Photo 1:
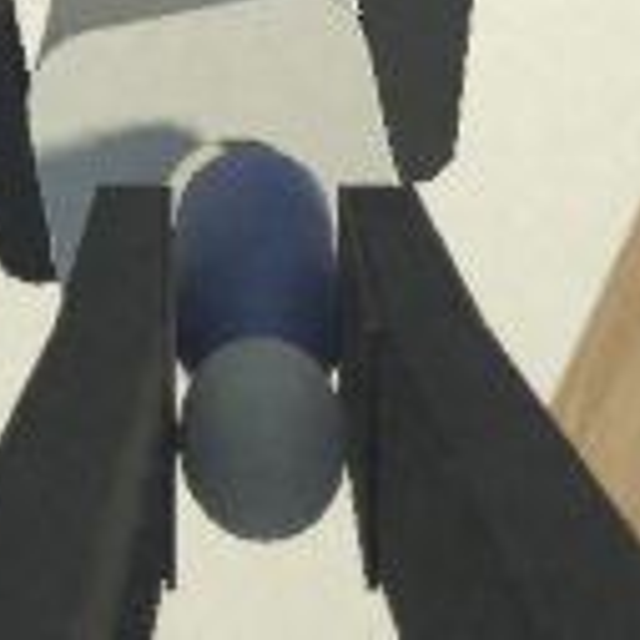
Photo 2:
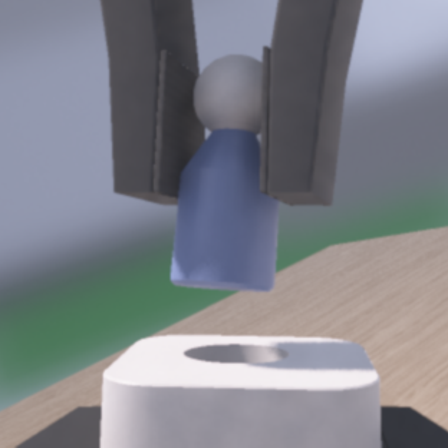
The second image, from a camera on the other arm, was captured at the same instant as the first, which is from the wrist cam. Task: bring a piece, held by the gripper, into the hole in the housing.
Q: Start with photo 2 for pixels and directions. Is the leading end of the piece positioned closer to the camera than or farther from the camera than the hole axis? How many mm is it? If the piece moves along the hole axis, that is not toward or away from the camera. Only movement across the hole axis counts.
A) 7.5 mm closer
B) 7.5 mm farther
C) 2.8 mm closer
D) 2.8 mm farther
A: C

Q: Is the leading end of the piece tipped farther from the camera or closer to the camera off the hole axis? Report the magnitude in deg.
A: 8 degrees closer

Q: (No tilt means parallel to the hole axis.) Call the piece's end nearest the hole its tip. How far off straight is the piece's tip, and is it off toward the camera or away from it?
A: 8°, toward the camera

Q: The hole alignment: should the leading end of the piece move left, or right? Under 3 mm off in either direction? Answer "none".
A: none

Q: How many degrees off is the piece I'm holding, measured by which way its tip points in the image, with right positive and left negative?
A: -4°
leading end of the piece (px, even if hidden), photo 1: (254, 219)
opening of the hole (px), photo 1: (238, 215)
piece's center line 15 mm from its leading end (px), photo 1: (258, 344)
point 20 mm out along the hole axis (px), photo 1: (248, 338)
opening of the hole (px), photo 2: (236, 353)
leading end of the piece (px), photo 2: (222, 288)
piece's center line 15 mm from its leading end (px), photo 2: (231, 166)
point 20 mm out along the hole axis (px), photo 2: (238, 188)
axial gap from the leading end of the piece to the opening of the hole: 8.0 mm
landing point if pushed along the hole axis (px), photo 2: (221, 357)
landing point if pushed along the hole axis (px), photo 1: (249, 177)

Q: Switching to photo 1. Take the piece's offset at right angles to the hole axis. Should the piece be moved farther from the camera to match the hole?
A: Yes

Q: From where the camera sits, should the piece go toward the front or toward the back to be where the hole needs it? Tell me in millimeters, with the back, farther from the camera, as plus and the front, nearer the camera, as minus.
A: +3.1 mm
